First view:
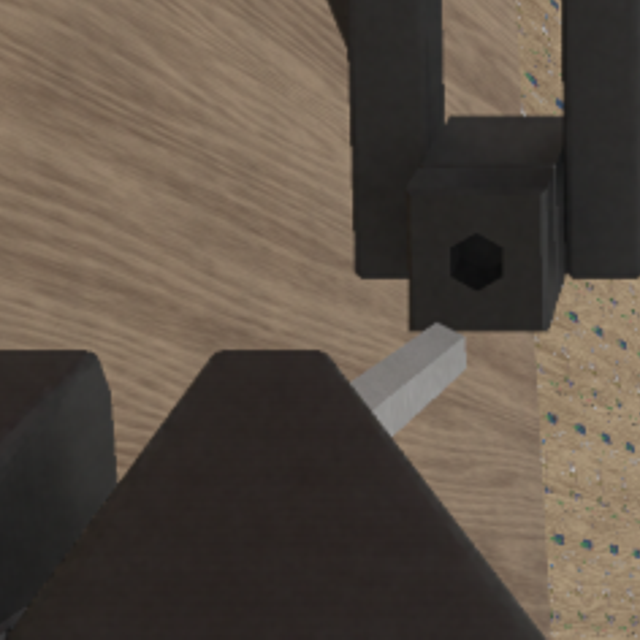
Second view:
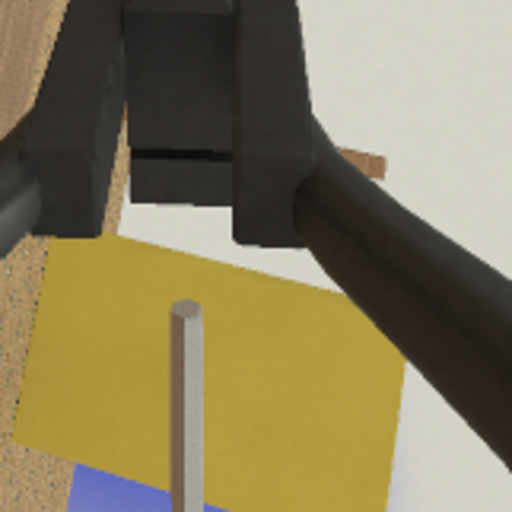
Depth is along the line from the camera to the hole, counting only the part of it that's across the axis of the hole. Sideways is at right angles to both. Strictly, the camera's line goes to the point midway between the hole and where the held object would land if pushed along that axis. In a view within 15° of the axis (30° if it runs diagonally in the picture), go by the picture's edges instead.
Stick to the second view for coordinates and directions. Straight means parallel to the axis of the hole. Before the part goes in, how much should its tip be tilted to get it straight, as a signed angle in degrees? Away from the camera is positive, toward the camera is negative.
-13°
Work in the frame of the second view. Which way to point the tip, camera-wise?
Toward the camera.
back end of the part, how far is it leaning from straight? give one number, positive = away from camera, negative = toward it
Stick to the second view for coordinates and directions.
-13°
